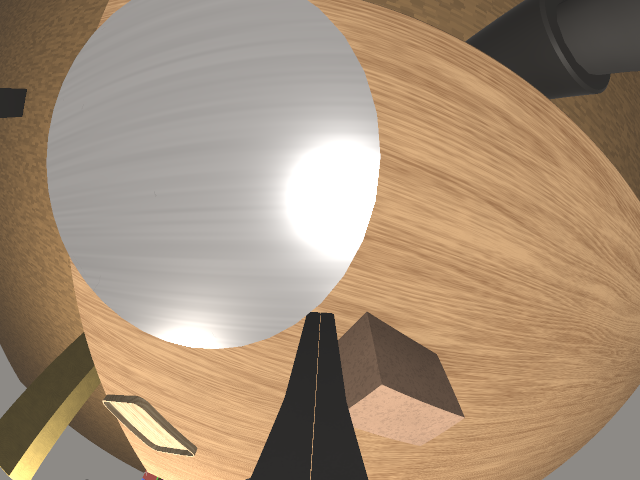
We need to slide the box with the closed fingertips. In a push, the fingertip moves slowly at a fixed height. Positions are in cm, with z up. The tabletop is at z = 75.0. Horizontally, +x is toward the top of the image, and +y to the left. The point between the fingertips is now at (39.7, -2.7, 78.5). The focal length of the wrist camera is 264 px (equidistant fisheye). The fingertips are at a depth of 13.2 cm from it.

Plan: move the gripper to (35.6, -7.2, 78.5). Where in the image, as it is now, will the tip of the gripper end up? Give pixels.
(394, 367)

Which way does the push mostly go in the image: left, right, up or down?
right

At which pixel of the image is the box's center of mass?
(395, 383)

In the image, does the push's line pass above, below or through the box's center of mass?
Above it

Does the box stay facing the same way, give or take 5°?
No.

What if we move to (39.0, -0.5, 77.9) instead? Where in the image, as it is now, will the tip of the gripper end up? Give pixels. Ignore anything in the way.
(280, 316)

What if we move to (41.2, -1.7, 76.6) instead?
(303, 273)
